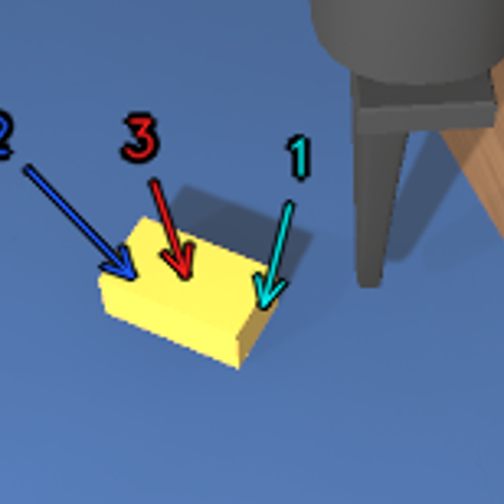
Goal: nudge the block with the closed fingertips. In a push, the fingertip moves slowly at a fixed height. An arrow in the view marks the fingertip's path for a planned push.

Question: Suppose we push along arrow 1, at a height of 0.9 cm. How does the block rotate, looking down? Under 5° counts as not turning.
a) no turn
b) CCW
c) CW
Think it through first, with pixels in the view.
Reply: The push goes from (289, 204) to (263, 304).
In the view, it goes mostly down.
The center of mass is at (190, 291). Projected to the push's height, it's at (189, 287).
The push's line passes right of the center of mass.
Pushing down, right of the center of mass, turns it clockwise.
Answer: c
